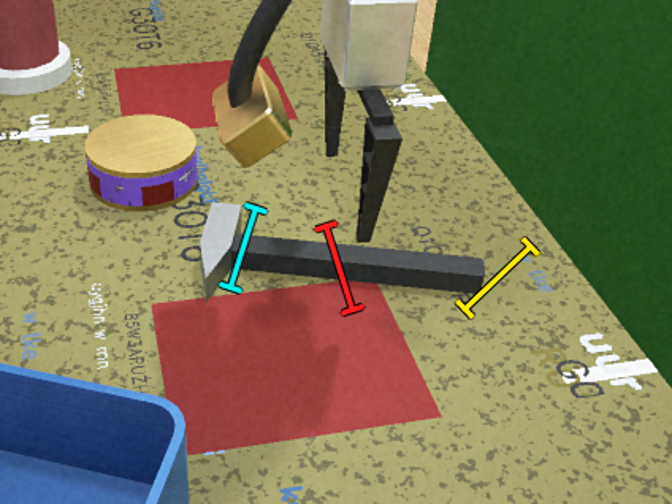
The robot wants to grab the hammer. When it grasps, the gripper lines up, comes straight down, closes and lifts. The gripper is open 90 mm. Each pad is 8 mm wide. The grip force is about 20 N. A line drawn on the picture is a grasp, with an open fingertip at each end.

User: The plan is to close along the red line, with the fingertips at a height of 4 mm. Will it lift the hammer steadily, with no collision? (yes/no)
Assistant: no
